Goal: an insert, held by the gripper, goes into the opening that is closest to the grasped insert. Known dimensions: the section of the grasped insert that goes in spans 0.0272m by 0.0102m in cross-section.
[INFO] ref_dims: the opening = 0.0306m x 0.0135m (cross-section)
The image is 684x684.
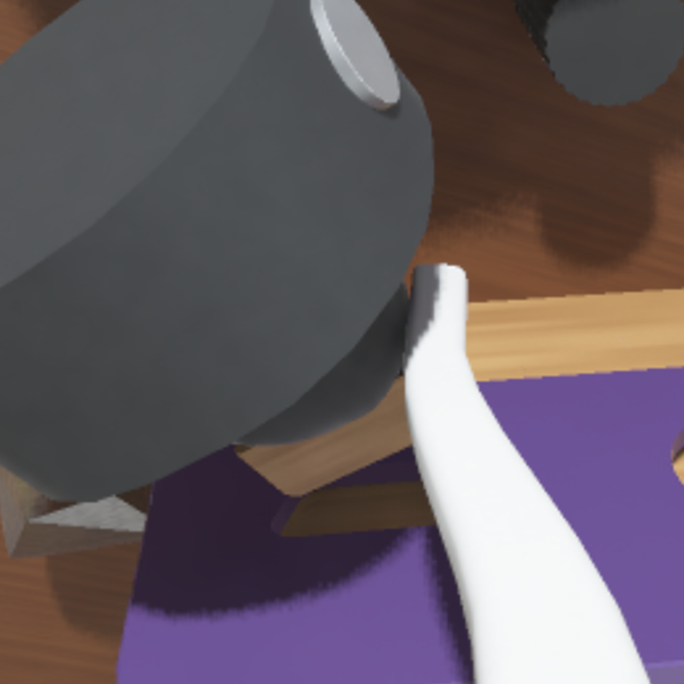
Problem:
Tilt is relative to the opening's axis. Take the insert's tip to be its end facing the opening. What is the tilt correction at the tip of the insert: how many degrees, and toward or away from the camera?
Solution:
11° toward the camera

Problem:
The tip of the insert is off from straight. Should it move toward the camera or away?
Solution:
toward

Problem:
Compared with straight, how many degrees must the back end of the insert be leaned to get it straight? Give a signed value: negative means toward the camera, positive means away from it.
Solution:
+11°

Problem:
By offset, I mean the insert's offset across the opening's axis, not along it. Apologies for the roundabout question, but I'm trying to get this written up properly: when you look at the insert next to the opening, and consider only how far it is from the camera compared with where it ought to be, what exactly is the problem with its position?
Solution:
It's too close to the camera

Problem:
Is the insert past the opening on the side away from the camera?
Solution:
No

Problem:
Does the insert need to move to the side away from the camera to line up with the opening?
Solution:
Yes

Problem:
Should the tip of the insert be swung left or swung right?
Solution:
It should be swung left.

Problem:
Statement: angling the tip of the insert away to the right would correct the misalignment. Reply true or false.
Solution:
false

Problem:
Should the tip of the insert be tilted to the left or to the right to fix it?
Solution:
The tip should be tilted to the left.

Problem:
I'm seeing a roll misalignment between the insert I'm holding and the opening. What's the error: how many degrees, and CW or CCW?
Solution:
7° CW

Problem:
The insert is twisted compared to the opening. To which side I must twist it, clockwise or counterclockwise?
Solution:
Counterclockwise
